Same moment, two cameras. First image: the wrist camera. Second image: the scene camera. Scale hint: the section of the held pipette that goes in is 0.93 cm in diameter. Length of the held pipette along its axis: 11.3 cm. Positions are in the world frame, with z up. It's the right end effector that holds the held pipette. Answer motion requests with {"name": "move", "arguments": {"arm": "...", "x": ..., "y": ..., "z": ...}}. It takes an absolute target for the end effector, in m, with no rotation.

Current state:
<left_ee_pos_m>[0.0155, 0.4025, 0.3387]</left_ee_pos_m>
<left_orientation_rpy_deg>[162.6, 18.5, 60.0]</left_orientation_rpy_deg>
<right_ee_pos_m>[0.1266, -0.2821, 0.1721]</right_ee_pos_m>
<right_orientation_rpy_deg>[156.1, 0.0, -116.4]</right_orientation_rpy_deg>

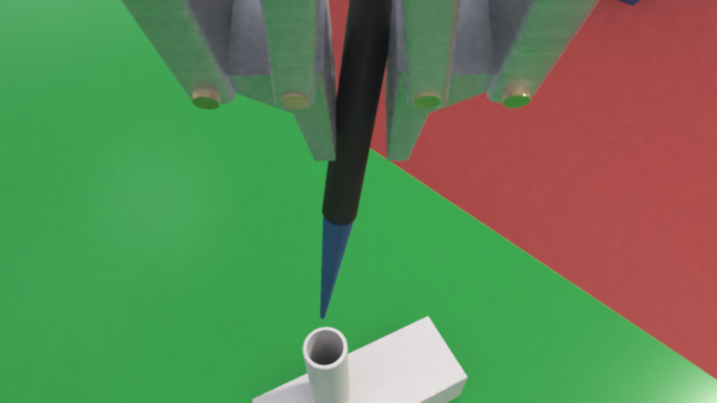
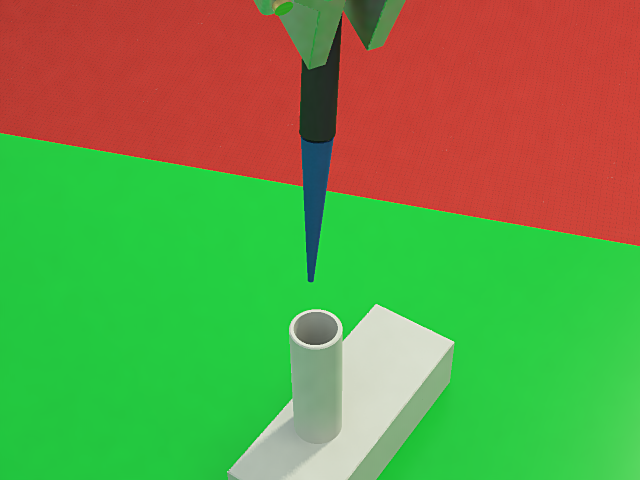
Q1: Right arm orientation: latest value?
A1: [156.1, 0.0, -116.4]
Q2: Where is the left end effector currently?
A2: [0.0155, 0.4025, 0.3387]
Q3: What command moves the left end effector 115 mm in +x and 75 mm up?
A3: {"name": "move", "arguments": {"arm": "left", "x": 0.1305, "y": 0.4025, "z": 0.4137}}
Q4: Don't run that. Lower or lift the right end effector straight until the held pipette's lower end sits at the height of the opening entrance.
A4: {"name": "move", "arguments": {"arm": "right", "x": 0.1266, "y": -0.2821, "z": 0.1532}}
